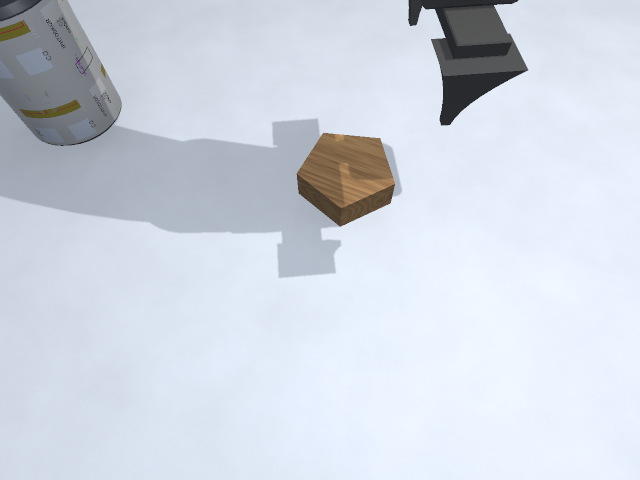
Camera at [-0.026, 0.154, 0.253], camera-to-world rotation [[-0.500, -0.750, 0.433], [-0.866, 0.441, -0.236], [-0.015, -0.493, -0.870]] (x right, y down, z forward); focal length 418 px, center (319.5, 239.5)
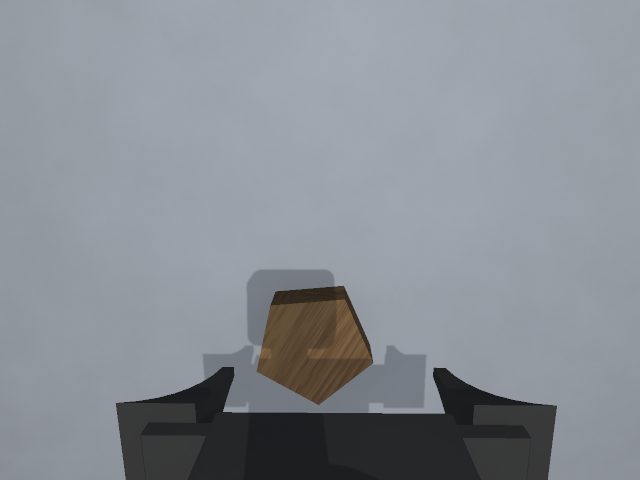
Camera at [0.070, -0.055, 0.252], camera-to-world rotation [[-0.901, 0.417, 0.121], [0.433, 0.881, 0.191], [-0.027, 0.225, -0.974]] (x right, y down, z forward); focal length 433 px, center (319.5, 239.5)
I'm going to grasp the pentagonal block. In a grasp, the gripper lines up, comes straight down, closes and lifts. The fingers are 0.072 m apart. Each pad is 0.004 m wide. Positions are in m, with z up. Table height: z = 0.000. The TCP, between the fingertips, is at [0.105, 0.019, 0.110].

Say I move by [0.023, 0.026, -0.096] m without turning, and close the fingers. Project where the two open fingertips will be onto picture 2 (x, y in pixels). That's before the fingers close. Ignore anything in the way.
[255, 337] and [376, 338]

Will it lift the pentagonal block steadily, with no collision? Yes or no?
Yes

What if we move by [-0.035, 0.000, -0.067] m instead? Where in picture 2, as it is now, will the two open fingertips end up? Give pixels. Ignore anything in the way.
[323, 276] and [467, 275]
